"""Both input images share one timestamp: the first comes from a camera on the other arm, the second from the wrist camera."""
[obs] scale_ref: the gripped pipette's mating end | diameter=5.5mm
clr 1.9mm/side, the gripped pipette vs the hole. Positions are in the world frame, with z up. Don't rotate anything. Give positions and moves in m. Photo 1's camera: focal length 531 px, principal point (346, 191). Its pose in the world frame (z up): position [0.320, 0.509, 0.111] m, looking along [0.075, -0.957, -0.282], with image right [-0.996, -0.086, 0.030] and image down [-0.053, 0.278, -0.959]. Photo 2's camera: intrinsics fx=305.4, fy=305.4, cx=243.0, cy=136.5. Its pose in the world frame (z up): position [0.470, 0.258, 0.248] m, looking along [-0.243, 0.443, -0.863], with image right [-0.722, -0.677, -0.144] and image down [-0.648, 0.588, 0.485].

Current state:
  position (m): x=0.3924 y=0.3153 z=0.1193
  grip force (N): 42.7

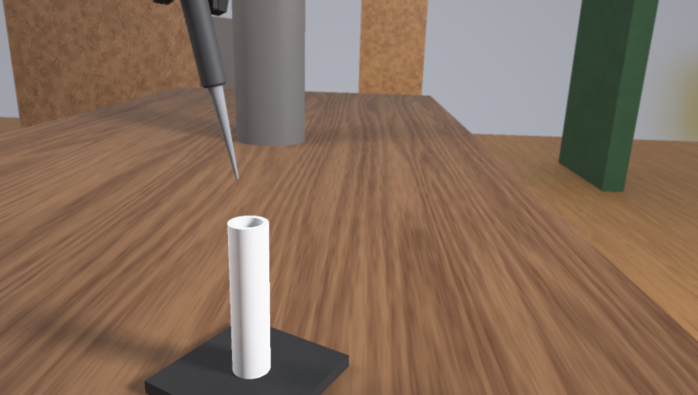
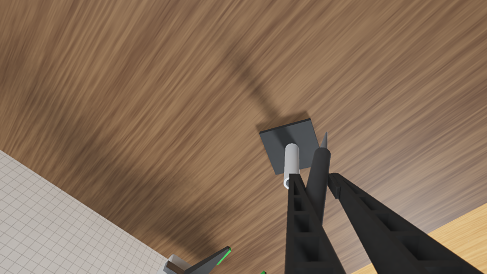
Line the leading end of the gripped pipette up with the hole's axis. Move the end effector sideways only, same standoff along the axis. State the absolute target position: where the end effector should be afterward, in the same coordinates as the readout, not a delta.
x=0.3752 y=0.3633 z=0.1193
